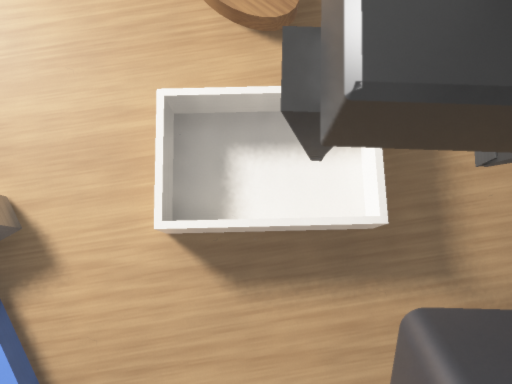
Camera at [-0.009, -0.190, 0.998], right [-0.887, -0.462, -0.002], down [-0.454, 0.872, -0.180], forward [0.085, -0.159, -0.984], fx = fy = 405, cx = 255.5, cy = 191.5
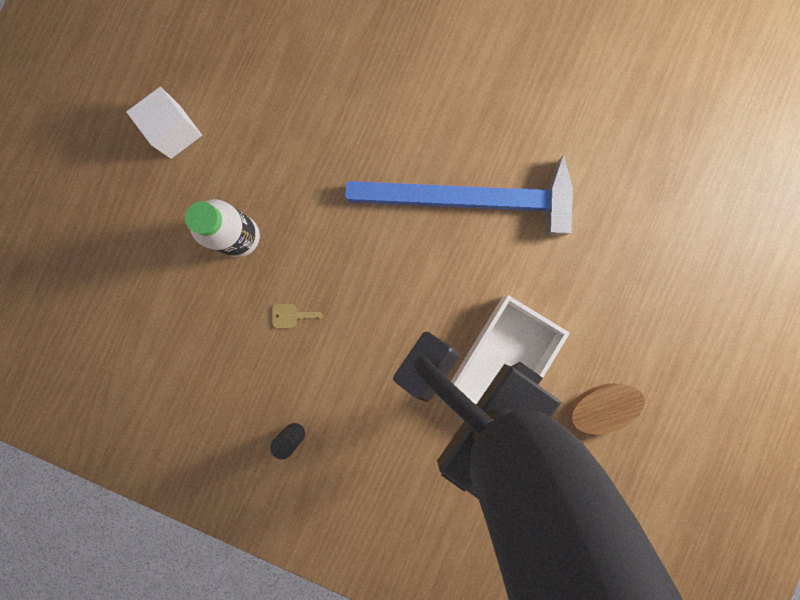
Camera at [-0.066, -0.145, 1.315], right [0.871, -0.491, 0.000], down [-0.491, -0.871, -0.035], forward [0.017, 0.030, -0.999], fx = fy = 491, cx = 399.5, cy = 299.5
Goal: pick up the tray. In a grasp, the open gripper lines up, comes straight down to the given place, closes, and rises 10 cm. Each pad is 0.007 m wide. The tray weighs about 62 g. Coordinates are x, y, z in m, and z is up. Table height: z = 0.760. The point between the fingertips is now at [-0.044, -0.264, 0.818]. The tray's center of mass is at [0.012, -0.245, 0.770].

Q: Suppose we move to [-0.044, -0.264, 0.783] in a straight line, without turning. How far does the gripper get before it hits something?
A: All the way
